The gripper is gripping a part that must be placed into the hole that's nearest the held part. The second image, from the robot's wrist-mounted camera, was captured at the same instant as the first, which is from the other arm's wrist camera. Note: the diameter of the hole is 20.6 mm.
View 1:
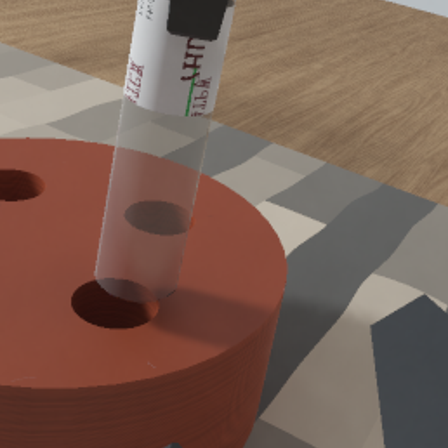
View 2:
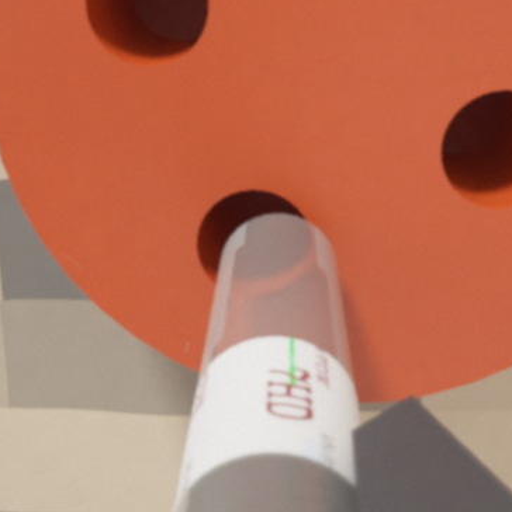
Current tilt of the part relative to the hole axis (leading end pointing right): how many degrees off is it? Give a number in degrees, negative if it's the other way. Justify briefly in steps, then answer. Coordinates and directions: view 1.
Leading end at (136, 280)
50 mm back along its center line: (172, 84)
If it were straight, that would be at (164, 83)
The difference has a component of 7.7 px right
At about 4.67 px/mm, that's 7.7 / 4.67 = 1.6 mm
Its back end leans asin(1.6 / 50) = 2° that way, so its leading end points left
Answer: -2

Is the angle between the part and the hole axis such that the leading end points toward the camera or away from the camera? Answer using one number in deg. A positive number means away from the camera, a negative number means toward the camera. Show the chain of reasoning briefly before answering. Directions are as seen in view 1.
If it were straight, the part would be seen about 57° from end-on
It's seen about 57° from end-on
Its back end leans 57 - 57 = 0°
Answer: 0

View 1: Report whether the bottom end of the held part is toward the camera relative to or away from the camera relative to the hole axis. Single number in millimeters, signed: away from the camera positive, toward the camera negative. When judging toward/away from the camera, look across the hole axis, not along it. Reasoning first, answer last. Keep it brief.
View 1: leading end at (136, 280), hole at (115, 302)
View 2: leading end at (278, 266), hole at (254, 245)
Let g be the gap along the axis, d the offset away from view 1's camera, and s the offset to the right in view 1
s ≈ 4.1 mm
In view 1 it looks 5.5 mm out along the axis: 0.82 g + 0.57 d - 0.01 s = 5.5
In view 2 it looks 2.9 mm out along the axis: 0.33 g - 0.64 d + 0.69 s = 2.9
Solving: g = 5.0 mm, d = 2.5 mm
Answer: 2.5
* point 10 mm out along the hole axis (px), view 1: (120, 266)
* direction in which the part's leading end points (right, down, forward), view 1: [-0.21, 0.92, 0.34]
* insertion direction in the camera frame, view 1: [-0.18, 0.92, 0.35]
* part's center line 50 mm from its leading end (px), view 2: (275, 425)
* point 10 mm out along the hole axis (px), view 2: (251, 265)
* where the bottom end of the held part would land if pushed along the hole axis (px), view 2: (279, 256)
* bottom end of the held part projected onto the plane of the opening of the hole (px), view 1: (133, 298)

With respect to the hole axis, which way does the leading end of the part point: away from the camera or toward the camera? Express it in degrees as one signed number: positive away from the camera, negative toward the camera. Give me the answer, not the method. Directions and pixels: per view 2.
-1
